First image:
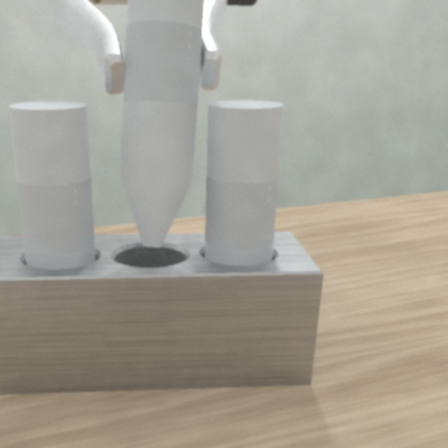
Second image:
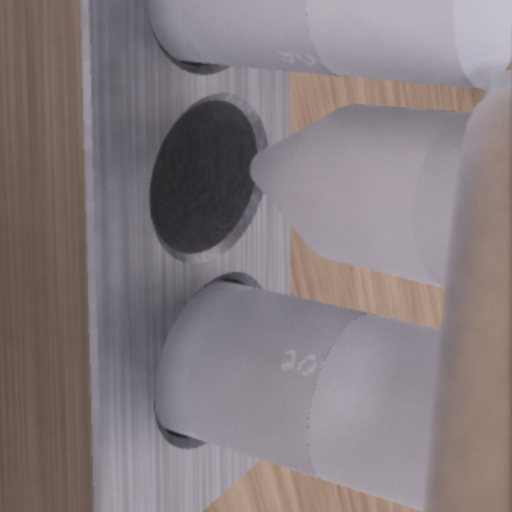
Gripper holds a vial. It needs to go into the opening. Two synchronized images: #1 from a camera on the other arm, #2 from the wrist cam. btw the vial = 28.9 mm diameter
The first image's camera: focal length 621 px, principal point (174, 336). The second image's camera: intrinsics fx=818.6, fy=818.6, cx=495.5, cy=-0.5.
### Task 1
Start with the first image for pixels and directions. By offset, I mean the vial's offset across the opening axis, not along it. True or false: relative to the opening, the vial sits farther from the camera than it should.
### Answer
False

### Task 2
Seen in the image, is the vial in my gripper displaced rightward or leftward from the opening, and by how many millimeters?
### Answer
Rightward, 0.8 mm

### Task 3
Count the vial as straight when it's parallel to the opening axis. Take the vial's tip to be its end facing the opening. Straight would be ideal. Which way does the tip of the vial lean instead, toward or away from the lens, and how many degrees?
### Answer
Toward the lens, 13.5°

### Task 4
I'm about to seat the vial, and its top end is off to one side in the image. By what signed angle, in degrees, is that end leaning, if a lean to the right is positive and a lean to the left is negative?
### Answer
4.2°

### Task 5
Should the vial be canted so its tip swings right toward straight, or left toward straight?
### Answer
Right
